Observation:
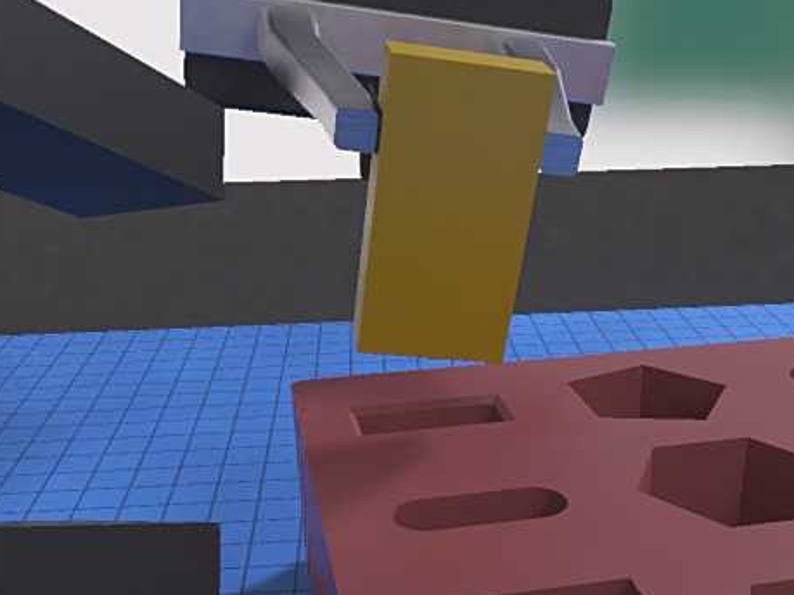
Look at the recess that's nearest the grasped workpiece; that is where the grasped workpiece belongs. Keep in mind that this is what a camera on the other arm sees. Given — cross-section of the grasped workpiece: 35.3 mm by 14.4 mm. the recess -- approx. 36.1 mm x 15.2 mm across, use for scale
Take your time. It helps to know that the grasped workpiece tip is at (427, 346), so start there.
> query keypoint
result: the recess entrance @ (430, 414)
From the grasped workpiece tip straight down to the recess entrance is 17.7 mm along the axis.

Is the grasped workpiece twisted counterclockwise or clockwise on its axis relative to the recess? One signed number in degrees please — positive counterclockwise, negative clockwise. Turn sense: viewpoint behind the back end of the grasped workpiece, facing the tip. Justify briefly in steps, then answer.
Across its tip, its midline runs from (354, 340) to (497, 351)
Matched to the recess, that would run from (355, 342) to (496, 350)
So it's rolled about 3° clockwise
So: -3
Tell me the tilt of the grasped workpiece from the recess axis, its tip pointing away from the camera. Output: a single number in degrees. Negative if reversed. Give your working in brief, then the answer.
If it were straight, the grasped workpiece would be seen about 72° from end-on
It's seen about 67° from end-on
Its back end leans 72 - 67 = 5° towards the camera, so its tip points away from the camera
So: 5
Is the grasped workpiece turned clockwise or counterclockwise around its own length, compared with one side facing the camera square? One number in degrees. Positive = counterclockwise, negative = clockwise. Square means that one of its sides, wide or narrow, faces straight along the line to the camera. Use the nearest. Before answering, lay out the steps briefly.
Across its tip, its midline runs from (354, 340) to (497, 351)
Square to the camera, that would run from (355, 335) to (498, 357)
So it's rolled about 11° counterclockwise
So: 11
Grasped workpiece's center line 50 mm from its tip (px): (457, 138)
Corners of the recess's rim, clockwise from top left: (354, 409), (492, 396), (507, 418), (363, 432)
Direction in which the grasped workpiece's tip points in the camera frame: [-0.15, 0.85, 0.50]
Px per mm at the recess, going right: 4.0
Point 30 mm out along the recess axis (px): (426, 297)
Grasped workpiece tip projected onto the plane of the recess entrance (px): (429, 413)
